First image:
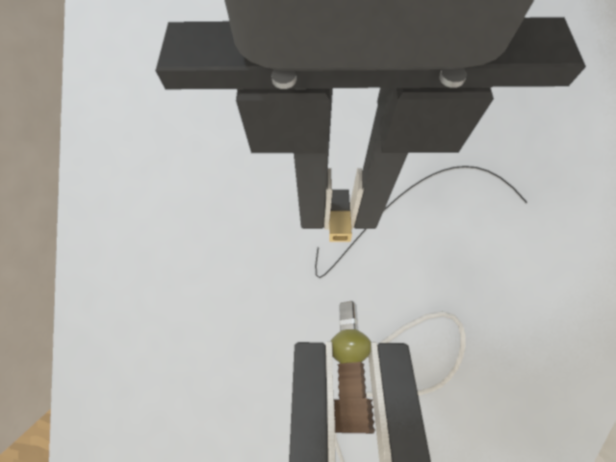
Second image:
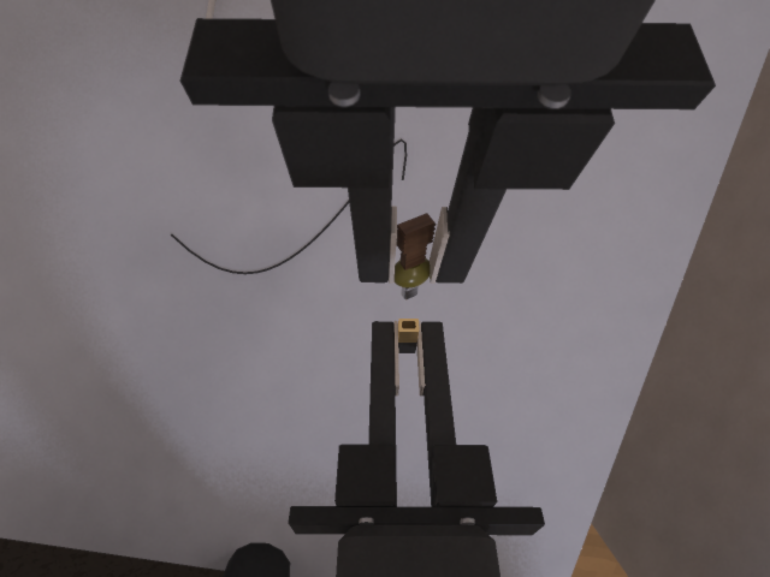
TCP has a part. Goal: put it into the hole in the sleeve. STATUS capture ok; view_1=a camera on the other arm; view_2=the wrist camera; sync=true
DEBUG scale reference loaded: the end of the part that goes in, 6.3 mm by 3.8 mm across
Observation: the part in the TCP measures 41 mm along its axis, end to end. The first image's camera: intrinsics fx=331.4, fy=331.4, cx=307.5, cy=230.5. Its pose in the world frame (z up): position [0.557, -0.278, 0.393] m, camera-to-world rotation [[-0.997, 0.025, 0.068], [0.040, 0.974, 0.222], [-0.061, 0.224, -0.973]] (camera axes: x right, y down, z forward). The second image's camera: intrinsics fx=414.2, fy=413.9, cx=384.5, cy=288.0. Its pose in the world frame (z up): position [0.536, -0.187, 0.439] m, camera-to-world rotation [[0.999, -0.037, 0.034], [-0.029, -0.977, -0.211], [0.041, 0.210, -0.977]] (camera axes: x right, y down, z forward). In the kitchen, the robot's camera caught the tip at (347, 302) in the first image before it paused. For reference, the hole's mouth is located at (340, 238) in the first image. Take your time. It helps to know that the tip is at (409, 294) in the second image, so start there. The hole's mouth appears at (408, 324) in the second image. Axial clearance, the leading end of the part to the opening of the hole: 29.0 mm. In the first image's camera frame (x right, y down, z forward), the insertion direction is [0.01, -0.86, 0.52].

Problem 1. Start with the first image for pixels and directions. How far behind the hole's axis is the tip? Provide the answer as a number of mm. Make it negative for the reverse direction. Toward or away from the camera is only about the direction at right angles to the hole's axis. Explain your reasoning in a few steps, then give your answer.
The first image: tip at (347, 302), hole at (340, 238)
The second image: tip at (409, 294), hole at (408, 324)
Let g be the gap along the axis, d the offset away from the first image's camera, and s the offset to the right in the first image
s ≈ 1.7 mm
In the first image it looks 24.2 mm out along the axis: 0.87 g + 0.5 d = 24.2
In the second image it looks 12.1 mm out along the axis: 0.48 g + 0.85 d - 0.19 s = 12.1
Solving: g = 28.7 mm, d = -1.6 mm
Answer: -1.6
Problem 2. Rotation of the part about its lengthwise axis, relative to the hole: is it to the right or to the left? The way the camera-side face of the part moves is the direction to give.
left
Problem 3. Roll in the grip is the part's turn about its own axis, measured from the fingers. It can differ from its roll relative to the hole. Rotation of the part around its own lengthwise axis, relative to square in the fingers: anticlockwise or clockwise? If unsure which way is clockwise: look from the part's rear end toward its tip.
anticlockwise
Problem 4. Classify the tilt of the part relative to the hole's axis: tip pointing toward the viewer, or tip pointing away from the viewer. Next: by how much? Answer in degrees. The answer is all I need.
0 deg
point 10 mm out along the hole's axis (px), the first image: (341, 259)
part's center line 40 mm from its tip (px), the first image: (354, 427)
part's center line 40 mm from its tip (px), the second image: (416, 226)
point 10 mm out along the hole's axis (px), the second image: (410, 314)
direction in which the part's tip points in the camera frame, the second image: [-0.01, 0.56, 0.83]
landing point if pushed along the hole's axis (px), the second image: (405, 328)
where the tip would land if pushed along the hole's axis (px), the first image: (344, 235)
